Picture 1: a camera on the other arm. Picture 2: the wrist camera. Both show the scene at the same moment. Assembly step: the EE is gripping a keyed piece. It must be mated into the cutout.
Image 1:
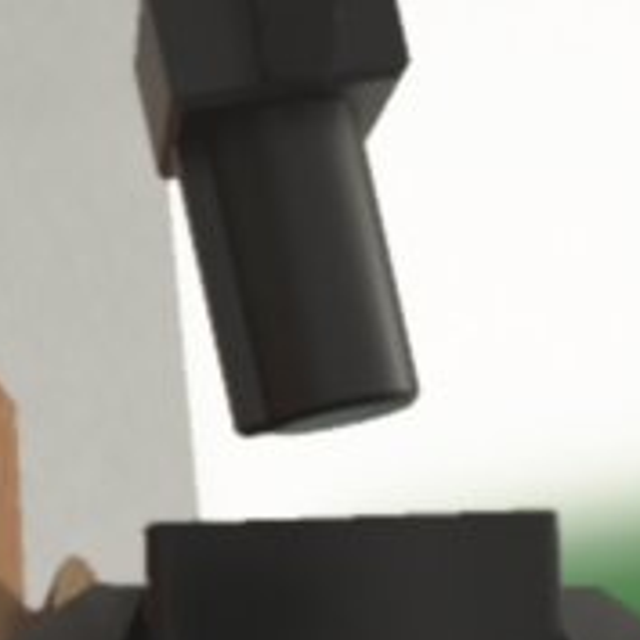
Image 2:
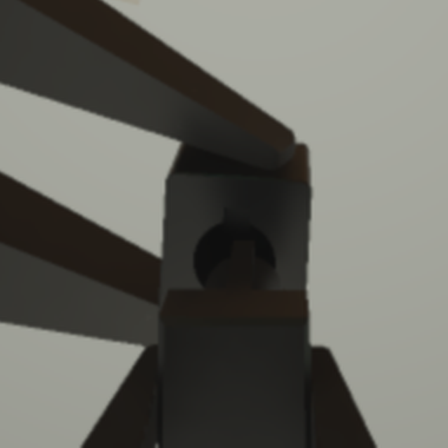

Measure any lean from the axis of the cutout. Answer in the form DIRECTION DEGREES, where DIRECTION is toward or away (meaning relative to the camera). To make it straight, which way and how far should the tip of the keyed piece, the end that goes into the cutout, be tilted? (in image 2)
toward 10.1
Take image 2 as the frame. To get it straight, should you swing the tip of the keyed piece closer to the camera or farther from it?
closer
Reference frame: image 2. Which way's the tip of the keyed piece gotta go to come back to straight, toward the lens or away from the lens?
Toward
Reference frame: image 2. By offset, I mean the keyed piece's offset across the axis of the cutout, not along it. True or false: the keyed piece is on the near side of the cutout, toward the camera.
False
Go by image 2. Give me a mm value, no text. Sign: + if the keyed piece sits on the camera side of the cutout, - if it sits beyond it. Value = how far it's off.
-1.2
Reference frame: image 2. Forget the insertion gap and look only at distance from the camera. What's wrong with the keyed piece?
Too far from the camera.
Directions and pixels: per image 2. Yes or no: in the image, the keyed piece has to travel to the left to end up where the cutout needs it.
Yes
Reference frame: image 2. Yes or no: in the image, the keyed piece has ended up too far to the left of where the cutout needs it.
No
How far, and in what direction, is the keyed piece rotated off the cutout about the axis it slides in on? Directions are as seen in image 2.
3.4 degrees counterclockwise
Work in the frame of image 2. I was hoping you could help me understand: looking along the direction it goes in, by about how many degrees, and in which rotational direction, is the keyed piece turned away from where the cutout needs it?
3.4° counterclockwise
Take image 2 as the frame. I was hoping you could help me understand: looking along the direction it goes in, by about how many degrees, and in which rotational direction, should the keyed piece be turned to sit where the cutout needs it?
3.4° clockwise
